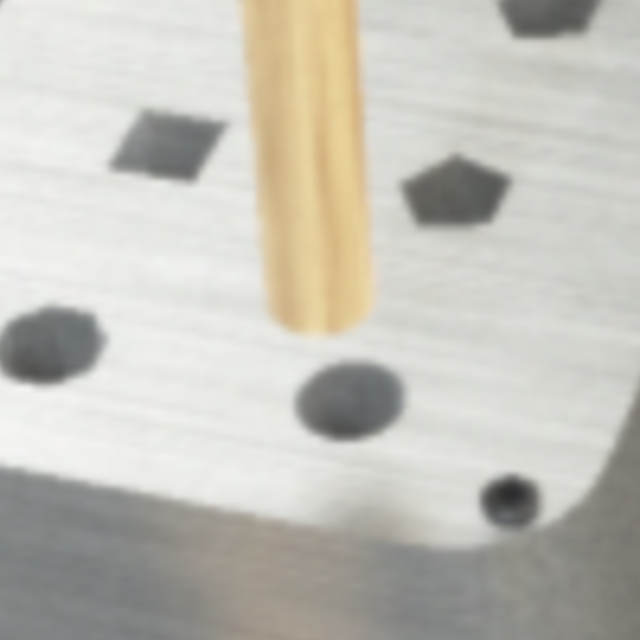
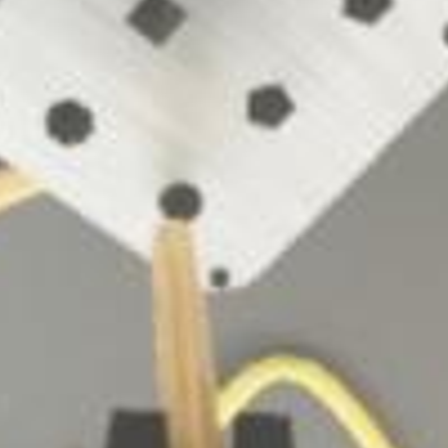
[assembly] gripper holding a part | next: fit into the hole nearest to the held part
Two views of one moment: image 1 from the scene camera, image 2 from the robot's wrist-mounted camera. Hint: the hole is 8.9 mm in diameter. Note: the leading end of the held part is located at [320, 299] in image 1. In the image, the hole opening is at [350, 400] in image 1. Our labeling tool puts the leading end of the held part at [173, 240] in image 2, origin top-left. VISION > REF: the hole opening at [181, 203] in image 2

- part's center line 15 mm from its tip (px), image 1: [309, 146]
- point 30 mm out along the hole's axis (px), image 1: [307, 104]
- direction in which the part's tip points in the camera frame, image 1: [0.03, 0.74, 0.68]
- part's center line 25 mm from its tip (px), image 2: [181, 318]
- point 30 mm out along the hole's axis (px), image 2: [181, 289]
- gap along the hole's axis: 12.1 mm
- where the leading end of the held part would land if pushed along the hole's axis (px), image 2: [173, 208]
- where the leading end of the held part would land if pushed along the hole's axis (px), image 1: [336, 413]
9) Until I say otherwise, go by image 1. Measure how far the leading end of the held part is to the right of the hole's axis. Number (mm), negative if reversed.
-1.2
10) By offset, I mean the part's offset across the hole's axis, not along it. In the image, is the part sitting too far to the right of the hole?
No
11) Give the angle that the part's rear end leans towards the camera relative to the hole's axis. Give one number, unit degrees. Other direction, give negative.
0
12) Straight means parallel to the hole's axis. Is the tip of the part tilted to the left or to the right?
The tip is tilted to the left.
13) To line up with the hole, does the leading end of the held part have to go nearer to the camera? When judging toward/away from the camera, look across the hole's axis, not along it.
no
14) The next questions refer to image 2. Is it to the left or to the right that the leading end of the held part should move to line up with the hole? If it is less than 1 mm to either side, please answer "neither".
right
